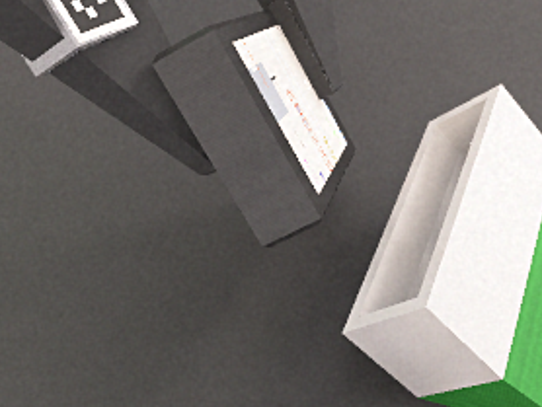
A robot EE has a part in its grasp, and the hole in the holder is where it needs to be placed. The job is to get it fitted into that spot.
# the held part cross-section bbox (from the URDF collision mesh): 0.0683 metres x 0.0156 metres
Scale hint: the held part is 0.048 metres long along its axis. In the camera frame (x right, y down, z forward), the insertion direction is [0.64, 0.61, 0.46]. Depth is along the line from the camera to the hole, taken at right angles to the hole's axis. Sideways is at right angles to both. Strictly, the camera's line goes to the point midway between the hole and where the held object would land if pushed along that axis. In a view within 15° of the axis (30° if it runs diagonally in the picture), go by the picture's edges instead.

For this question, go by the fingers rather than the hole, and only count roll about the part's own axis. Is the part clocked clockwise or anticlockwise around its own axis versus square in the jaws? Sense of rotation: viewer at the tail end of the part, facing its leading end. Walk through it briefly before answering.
Across its leading end, its midline runs from (297, 204) to (339, 184)
Square in the fingers, that would run from (301, 200) to (335, 188)
So it's rolled about 26° anticlockwise
So: Anticlockwise

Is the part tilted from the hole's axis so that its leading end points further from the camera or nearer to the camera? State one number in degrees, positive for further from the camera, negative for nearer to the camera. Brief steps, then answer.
If it were straight, the part would be seen about 71° from end-on
It's seen about 80° from end-on
Its tail end leans 80 - 71 = 9° further from the camera, so its leading end points nearer to the camera
So: -9

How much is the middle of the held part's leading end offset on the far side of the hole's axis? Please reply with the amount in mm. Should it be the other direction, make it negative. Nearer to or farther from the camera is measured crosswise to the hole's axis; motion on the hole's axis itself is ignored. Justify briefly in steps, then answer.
Leading end at (318, 194), hole at (427, 198)
Gap along the axis ≈ 15.2 mm
Pushed straight in, it lands at (356, 230)
Its miss has a component of 28.3 px further from the camera
Scale that way ≈ 1.51 px/mm
Offset = 28.3 / 1.51 = 18.7 mm
So: 18.7

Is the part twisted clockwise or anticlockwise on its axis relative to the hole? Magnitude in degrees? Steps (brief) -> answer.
Across its leading end, its midline runs from (297, 204) to (339, 184)
Matched to the hole, that would run from (301, 200) to (335, 188)
So it's rolled about 27° anticlockwise
So: Anticlockwise, 27°

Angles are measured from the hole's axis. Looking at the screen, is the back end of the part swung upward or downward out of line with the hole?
upward

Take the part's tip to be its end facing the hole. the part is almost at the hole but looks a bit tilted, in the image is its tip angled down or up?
its tip is angled down.

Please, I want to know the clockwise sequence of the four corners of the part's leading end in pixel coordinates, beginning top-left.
(317, 173), (353, 155), (319, 224), (271, 247)

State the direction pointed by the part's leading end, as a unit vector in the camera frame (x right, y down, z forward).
[0.45, 0.83, 0.32]

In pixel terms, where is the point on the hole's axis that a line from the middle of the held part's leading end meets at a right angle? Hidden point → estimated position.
(389, 158)

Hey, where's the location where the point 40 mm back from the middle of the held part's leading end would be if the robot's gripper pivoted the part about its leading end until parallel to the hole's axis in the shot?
(205, 86)
